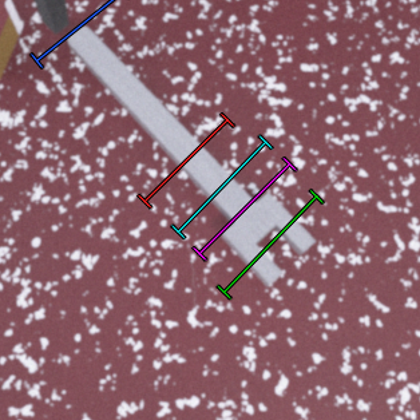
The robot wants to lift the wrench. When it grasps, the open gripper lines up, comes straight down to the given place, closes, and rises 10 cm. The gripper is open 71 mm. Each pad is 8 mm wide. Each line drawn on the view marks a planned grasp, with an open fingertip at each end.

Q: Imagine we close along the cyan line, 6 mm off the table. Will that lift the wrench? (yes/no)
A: yes
